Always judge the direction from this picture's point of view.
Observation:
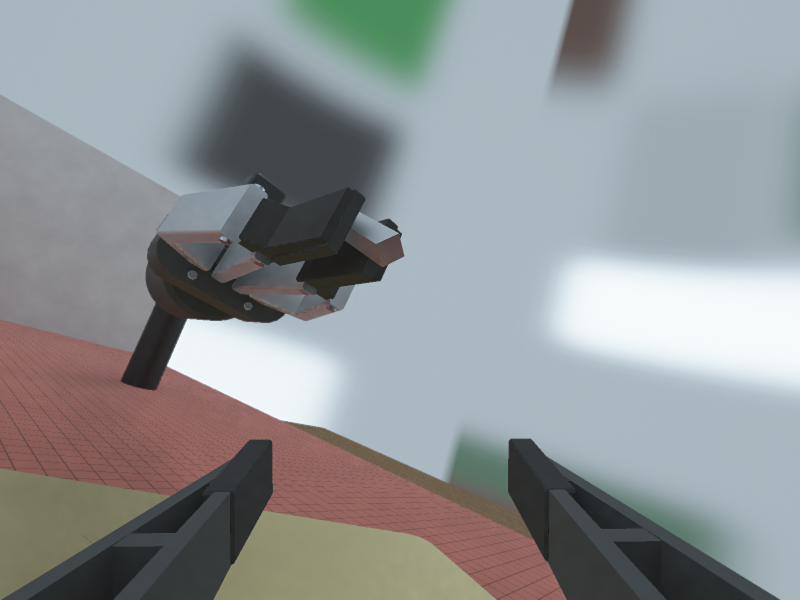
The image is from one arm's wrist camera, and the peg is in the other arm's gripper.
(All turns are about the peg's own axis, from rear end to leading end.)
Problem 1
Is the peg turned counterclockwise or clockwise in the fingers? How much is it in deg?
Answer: Clockwise, 32 degrees
